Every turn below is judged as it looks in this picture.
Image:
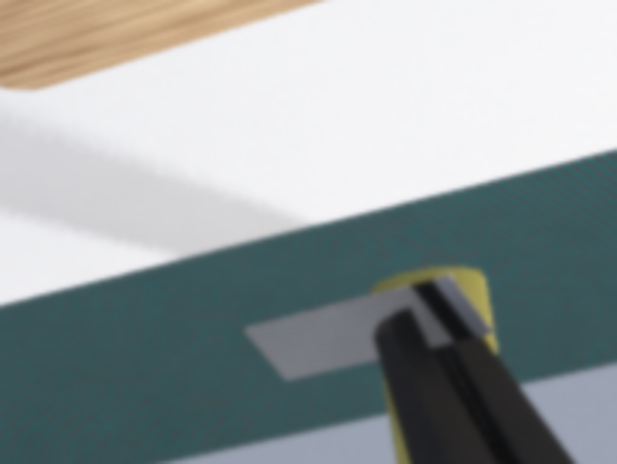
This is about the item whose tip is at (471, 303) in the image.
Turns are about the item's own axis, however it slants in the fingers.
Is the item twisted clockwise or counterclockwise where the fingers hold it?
Counterclockwise
